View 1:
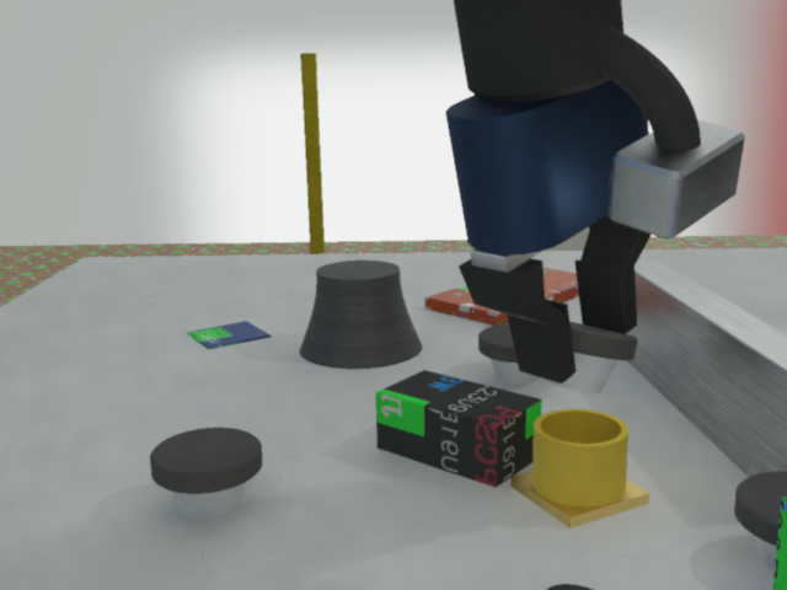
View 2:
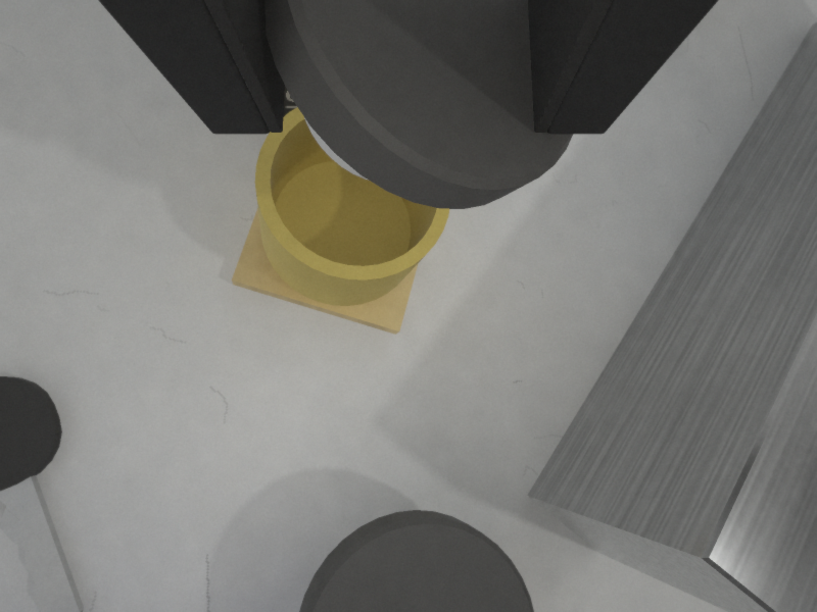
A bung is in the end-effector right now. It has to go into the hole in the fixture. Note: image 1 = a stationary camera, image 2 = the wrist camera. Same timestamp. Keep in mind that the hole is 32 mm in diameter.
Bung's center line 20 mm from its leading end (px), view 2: (441, 35)
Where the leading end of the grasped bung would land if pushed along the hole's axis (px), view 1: (569, 422)
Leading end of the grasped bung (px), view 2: (372, 110)
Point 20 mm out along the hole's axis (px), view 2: (375, 130)
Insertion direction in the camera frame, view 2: [-0.23, 0.19, 0.95]
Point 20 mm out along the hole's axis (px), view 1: (582, 379)
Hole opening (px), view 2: (357, 184)
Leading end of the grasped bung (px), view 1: (570, 385)
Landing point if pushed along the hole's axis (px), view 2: (358, 156)
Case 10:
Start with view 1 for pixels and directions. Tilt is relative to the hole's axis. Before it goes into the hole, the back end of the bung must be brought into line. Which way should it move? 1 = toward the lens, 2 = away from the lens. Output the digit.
1
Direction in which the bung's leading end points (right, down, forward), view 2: [-0.50, 0.17, 0.85]
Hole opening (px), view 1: (580, 426)
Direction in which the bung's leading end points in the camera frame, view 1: [-0.19, 0.98, 0.06]
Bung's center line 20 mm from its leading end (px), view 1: (580, 336)
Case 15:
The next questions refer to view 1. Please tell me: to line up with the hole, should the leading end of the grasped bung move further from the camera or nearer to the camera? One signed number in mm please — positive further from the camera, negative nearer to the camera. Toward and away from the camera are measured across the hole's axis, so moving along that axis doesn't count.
-4
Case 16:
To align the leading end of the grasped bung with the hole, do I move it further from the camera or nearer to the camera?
Nearer
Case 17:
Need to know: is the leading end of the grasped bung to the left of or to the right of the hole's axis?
Left
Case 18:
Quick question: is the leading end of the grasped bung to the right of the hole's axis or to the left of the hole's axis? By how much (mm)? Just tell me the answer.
Left, 5 mm
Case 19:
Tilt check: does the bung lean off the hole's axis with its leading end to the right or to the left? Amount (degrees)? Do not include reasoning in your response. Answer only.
Left, 9°
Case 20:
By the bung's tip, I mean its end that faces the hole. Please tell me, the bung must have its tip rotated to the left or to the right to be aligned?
To the right.
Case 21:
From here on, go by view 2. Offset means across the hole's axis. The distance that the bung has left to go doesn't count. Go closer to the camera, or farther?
Closer.
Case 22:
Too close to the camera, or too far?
Too far.
